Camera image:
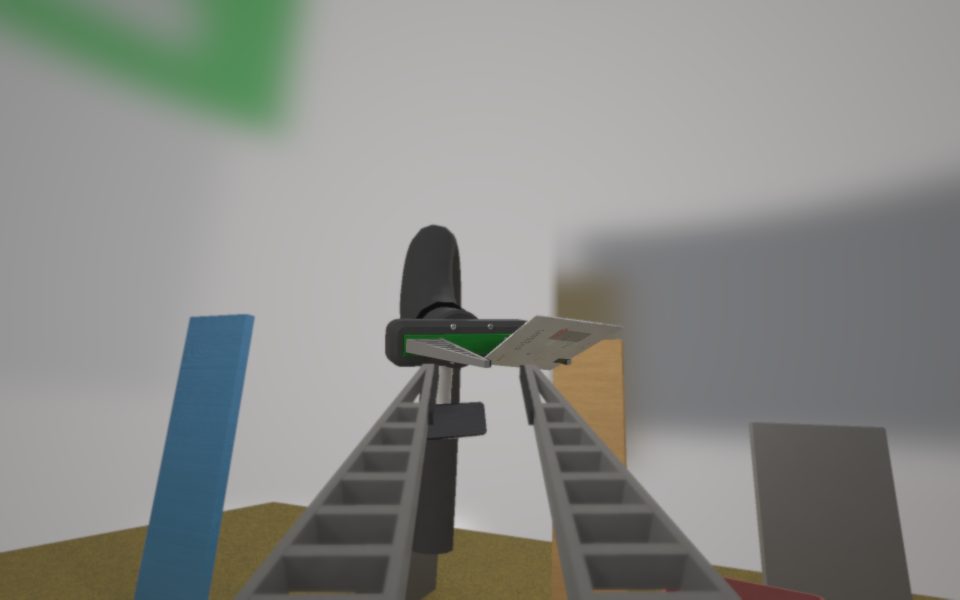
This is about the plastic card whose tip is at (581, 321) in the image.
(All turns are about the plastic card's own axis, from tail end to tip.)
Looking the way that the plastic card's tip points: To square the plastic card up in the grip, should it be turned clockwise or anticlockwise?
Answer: clockwise
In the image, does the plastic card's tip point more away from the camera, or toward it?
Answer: toward
